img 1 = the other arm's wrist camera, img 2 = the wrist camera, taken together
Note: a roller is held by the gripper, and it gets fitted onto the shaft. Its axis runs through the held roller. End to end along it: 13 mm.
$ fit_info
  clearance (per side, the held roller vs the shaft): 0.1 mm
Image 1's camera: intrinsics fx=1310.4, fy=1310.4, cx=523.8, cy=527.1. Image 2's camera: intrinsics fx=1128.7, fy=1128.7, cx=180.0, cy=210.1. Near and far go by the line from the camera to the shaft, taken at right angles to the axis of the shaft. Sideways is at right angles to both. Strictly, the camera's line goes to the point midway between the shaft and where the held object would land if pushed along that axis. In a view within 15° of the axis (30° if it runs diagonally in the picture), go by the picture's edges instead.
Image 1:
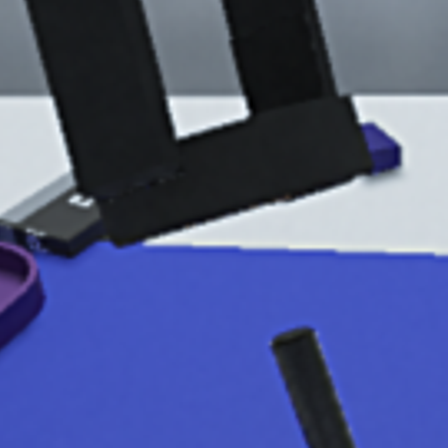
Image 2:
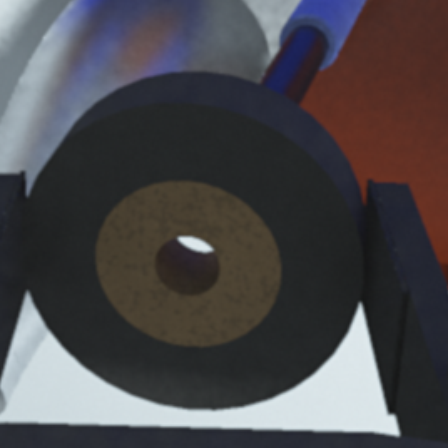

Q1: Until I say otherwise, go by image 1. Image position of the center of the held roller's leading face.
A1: (246, 210)

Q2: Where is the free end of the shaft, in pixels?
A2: (290, 333)

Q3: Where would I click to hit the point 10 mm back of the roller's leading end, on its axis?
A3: (226, 151)

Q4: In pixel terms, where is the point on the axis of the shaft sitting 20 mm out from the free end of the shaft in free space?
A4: (250, 223)

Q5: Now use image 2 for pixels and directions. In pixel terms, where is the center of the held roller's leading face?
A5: (202, 223)

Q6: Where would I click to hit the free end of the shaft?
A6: (242, 155)

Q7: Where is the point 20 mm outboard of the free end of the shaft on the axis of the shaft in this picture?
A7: (206, 216)

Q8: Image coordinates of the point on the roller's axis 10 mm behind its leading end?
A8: (190, 257)

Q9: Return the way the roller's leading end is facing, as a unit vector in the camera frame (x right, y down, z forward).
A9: [0.18, -0.43, 0.88]

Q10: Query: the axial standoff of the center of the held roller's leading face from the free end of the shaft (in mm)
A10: 22.1

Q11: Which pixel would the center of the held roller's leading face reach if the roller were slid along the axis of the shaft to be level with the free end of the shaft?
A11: (242, 155)

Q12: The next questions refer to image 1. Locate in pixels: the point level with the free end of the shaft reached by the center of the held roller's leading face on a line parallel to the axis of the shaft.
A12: (291, 333)

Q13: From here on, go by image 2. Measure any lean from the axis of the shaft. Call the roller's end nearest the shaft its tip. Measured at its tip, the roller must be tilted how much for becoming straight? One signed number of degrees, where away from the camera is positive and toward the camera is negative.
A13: -6°

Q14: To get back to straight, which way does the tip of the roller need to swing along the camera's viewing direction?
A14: Toward the camera

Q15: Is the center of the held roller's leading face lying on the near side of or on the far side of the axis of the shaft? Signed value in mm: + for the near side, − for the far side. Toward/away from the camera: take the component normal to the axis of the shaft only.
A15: 0.0

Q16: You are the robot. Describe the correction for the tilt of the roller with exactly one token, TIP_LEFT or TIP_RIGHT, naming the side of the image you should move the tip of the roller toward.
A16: TIP_RIGHT

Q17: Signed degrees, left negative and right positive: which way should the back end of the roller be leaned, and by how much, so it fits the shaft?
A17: -5°
